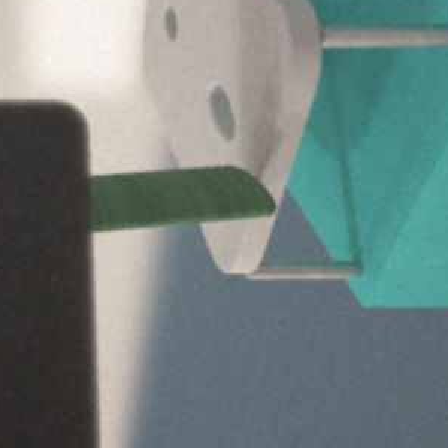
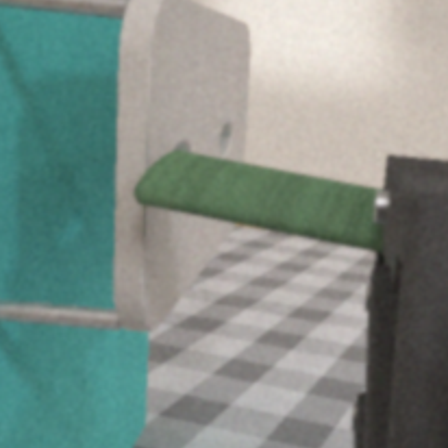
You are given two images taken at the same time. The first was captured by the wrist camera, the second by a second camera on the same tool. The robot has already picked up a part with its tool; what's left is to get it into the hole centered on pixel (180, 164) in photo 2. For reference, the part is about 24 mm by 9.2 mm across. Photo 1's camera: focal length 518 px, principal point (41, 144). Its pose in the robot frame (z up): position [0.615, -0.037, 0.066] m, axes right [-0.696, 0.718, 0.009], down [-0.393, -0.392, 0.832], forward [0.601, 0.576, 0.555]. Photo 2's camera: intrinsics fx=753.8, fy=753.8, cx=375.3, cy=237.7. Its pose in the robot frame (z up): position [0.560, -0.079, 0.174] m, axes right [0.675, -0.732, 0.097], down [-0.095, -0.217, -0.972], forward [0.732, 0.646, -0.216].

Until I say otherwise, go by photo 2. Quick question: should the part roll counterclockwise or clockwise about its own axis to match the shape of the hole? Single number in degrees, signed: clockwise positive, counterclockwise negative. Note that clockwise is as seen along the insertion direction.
15
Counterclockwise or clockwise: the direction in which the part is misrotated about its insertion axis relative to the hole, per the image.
counterclockwise
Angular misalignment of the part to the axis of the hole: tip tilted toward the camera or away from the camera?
away
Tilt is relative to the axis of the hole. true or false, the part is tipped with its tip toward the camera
false
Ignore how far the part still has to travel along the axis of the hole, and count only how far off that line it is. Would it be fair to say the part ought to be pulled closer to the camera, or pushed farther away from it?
pushed
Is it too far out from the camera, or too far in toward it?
Too far in toward the camera, 34.7 mm.
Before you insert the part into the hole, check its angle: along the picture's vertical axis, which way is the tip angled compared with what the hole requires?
Up
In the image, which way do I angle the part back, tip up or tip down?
Tip down
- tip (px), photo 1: (249, 189)
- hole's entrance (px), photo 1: (220, 110)
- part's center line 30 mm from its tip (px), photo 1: (134, 198)
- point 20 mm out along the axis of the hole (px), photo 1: (153, 110)
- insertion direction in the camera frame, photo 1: [1.00, -0.01, -0.01]
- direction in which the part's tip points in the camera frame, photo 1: [0.98, -0.06, 0.19]
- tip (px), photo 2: (156, 175)
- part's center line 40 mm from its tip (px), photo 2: (329, 209)
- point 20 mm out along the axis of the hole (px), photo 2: (255, 171)
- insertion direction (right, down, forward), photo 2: [-0.99, -0.09, -0.05]
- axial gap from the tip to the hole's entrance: 2.4 mm
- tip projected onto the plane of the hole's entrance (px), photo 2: (145, 174)
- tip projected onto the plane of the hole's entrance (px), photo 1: (259, 188)
